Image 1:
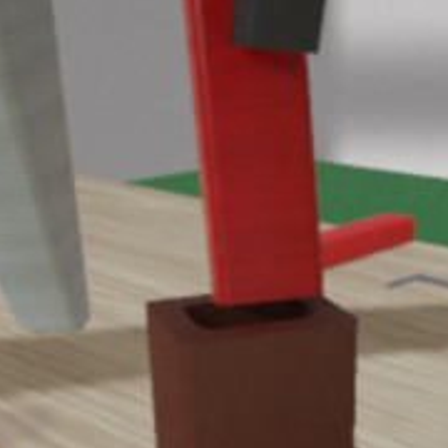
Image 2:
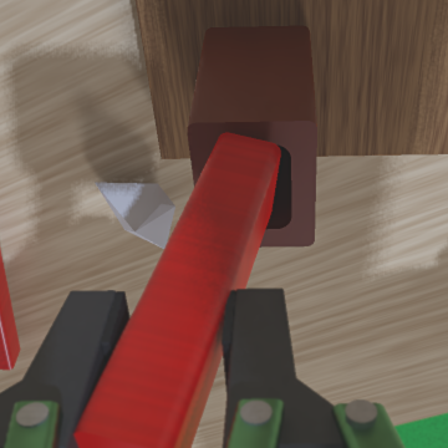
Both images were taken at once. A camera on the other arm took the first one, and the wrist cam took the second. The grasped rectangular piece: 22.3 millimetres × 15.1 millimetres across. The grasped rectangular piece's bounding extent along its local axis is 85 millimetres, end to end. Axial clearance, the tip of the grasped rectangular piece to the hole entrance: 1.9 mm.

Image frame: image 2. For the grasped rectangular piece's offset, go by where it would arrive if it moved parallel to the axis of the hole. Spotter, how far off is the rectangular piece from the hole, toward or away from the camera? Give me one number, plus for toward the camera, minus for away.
+5 mm
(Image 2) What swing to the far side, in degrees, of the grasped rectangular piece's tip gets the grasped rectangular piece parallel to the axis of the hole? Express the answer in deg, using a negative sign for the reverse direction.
+1
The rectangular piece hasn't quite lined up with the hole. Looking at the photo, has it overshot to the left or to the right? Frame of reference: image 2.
It has overshot to the left.
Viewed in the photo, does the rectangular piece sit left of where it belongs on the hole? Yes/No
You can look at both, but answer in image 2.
Yes
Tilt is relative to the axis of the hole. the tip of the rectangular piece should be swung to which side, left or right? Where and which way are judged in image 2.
left
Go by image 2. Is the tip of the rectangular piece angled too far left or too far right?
Too far right
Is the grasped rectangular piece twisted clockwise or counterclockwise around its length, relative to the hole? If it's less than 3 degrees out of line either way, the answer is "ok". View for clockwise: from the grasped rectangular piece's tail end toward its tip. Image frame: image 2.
clockwise
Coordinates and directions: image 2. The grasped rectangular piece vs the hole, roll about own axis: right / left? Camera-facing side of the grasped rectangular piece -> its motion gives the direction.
right
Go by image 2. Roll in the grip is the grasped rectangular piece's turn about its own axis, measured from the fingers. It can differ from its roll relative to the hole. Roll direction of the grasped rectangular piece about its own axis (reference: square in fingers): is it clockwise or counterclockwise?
clockwise
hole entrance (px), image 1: (248, 310)
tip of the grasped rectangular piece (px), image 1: (267, 296)
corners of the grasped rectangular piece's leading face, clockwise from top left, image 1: (210, 298), (309, 288), (327, 294), (220, 305)
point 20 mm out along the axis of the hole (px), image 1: (245, 214)
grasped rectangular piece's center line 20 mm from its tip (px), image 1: (259, 200)
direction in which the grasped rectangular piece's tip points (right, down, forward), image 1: [0.08, 0.97, 0.23]
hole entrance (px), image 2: (255, 189)
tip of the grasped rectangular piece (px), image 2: (245, 177)
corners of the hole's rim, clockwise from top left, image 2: (214, 145), (291, 144), (291, 228), (222, 229)
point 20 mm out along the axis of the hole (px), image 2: (252, 239)
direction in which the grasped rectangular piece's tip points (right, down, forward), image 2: [0.20, -0.70, 0.69]
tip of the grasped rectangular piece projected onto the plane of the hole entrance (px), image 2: (246, 172)
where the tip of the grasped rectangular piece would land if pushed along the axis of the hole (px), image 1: (267, 305)
